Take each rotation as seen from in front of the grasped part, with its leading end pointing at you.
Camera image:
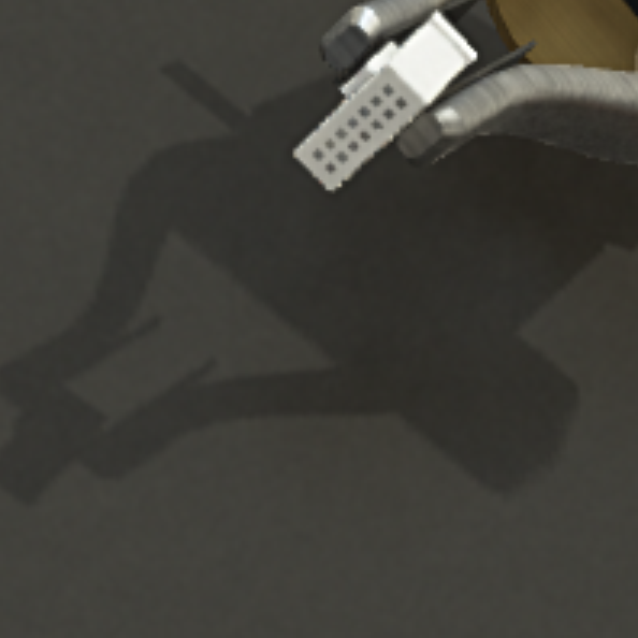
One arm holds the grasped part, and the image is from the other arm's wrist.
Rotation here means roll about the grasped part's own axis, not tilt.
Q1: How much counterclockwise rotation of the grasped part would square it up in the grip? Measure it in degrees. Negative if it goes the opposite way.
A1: 0
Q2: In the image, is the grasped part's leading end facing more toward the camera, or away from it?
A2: toward
